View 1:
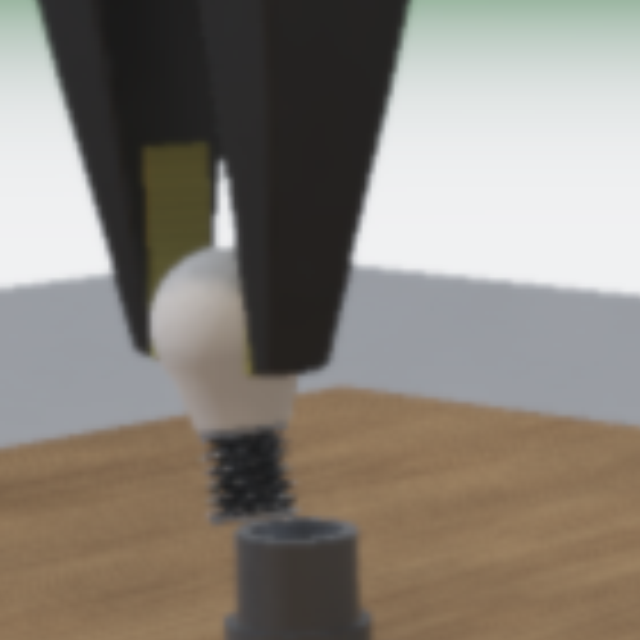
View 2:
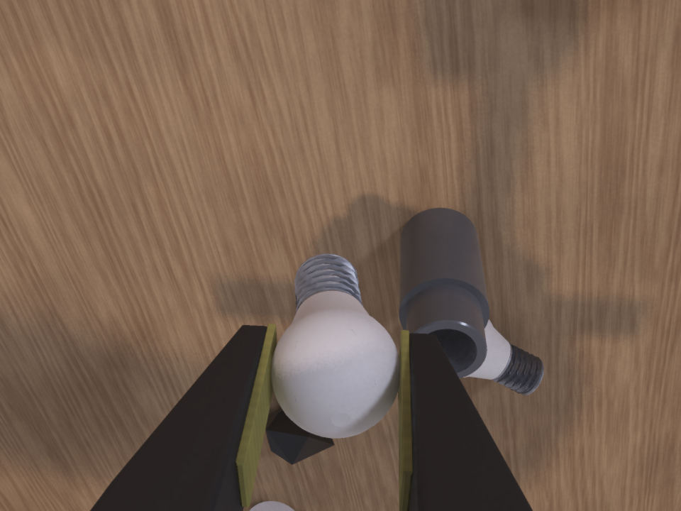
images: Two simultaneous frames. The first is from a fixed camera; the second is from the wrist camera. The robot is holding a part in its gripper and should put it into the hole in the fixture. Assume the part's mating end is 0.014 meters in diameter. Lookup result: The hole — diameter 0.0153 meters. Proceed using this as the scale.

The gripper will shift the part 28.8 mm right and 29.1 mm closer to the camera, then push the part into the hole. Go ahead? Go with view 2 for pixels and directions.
Not yet. That move goes the wrong way. Tilt the part's tail end 9 deg left, pivoting on its leading end. Shift the part 28.8 mm right and 29.1 mm farther from the camera. Then push it straight in.
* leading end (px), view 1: [254, 518]
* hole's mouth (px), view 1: [296, 529]
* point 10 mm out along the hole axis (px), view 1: [295, 469]
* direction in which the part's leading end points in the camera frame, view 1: [0.11, 0.99, 0.05]
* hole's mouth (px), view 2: [446, 352]
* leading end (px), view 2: [325, 277]
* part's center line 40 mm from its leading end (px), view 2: [340, 415]
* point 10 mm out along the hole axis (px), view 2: [448, 380]
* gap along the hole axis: 10.2 mm
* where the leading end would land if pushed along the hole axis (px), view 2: [330, 252]
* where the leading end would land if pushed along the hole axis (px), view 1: [255, 585]

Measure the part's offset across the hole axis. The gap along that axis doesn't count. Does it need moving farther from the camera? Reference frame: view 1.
Yes.

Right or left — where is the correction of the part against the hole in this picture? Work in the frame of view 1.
Right

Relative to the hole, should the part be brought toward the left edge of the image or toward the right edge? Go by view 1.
It should be brought toward the right edge.
